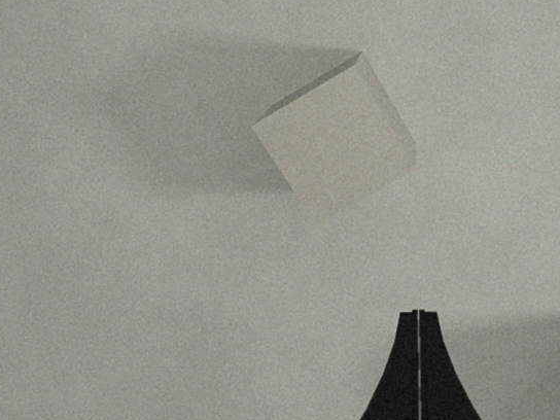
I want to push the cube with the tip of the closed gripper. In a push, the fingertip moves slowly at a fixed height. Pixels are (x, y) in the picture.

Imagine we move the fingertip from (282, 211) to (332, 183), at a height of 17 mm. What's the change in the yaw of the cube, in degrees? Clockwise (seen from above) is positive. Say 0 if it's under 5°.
-21
